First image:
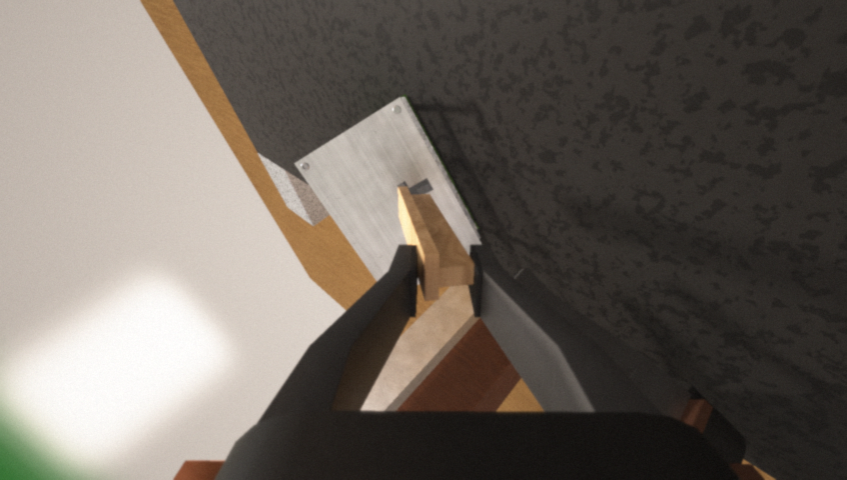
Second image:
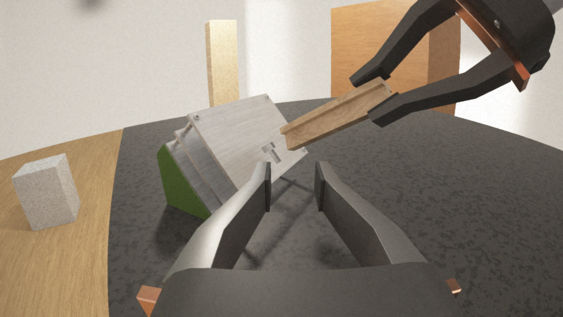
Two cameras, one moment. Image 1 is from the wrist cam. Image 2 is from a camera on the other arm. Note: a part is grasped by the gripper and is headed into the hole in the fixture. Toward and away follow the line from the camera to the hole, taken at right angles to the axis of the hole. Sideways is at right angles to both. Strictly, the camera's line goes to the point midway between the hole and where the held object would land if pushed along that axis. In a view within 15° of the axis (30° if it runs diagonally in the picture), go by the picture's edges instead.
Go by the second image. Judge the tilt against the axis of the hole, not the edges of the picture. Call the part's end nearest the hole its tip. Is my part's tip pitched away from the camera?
Yes.
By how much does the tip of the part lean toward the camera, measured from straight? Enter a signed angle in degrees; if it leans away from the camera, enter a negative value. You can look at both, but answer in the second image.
-6°
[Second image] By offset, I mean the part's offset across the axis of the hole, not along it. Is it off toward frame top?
Yes
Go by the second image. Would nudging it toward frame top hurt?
Yes
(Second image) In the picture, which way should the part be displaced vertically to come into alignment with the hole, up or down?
Down
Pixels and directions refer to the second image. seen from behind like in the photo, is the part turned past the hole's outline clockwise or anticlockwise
clockwise
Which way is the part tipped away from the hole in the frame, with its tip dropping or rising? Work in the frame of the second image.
rising
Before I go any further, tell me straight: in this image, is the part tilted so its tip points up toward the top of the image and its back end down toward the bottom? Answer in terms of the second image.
Yes
